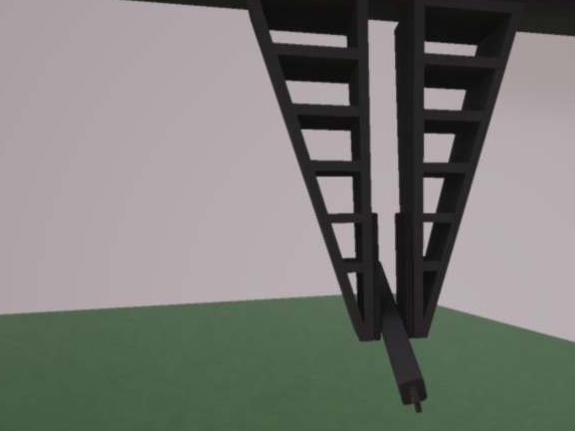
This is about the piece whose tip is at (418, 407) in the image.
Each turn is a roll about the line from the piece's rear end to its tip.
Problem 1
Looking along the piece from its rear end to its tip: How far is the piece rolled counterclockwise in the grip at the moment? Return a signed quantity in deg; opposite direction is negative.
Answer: -13
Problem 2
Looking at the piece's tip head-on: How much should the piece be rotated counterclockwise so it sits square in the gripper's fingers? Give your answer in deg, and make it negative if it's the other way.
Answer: -13
